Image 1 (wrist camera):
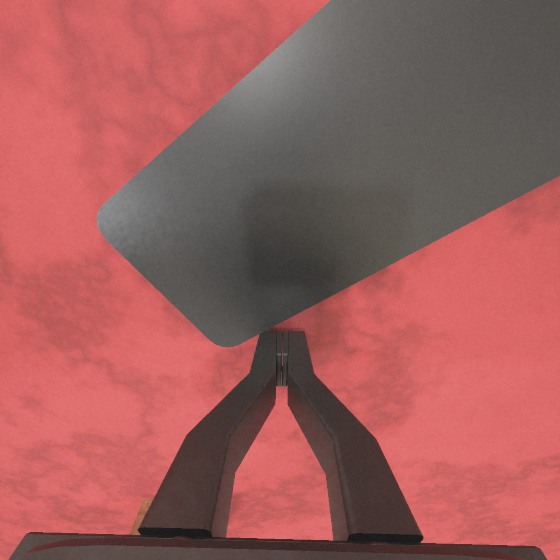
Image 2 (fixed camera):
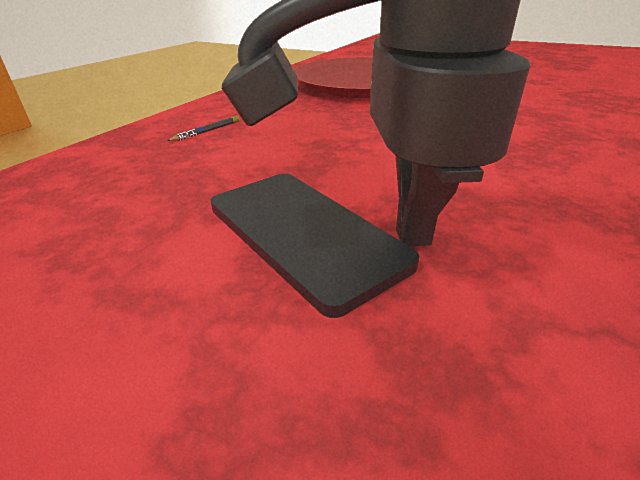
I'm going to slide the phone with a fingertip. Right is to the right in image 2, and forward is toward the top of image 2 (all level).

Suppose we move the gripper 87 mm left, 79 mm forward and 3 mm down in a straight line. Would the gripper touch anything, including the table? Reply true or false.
true
